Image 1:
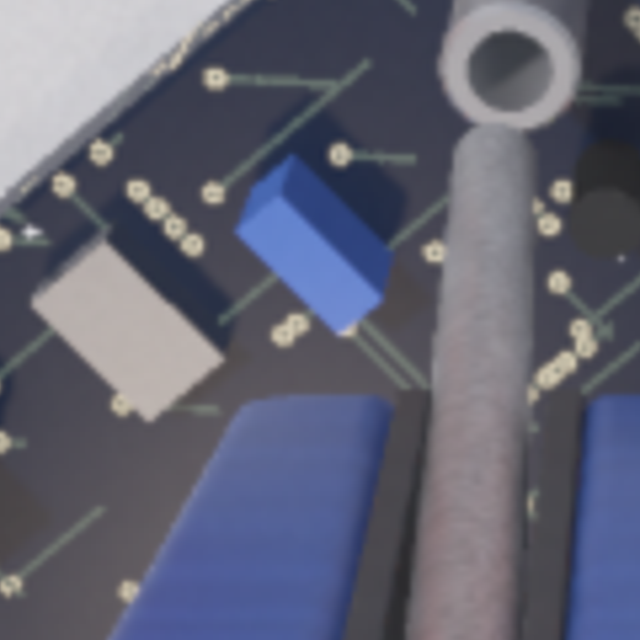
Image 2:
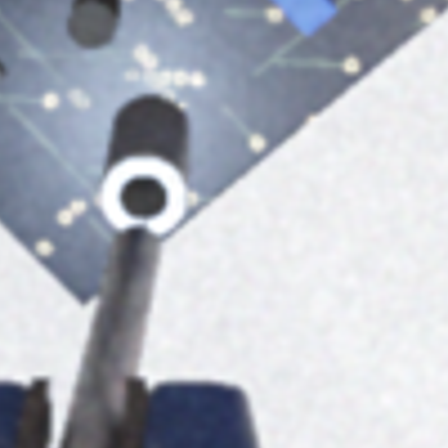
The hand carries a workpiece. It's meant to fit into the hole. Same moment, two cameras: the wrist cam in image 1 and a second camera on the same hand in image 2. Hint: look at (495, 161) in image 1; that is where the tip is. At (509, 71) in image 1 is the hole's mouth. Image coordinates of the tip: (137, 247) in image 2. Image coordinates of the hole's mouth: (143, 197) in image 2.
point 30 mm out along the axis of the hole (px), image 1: (457, 349)
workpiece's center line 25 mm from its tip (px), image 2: (96, 423)
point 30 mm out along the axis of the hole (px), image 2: (122, 385)
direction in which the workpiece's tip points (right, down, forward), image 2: [0.06, -0.21, 0.98]
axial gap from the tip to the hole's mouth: 10.3 mm
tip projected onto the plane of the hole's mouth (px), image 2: (143, 192)
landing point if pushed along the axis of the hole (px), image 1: (510, 79)
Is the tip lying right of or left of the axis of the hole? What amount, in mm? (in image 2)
left, 0.1 mm
